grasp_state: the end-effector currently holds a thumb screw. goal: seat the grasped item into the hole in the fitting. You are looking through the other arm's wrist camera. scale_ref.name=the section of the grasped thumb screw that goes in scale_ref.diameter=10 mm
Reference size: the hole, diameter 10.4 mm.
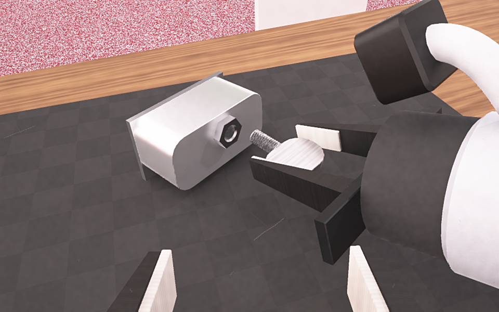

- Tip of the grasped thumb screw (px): x=254, y=135
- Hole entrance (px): x=230, y=133
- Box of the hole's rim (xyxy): [225, 126, 235, 140]
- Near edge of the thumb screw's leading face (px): x=251, y=134
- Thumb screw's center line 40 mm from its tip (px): x=301, y=164
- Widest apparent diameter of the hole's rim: 15 px
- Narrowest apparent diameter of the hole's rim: 9 px
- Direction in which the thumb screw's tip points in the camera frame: [-0.73, -0.48, 0.49]
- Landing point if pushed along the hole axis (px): x=235, y=126
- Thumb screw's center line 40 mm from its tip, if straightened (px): x=303, y=159

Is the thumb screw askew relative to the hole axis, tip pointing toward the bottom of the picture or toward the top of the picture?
Up

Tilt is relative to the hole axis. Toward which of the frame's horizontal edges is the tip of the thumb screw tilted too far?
Toward the top edge

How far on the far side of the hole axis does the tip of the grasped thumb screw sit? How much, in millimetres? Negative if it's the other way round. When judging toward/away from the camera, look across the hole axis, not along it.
1.4

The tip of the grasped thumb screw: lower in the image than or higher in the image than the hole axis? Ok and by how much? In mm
Higher, 5.9 mm
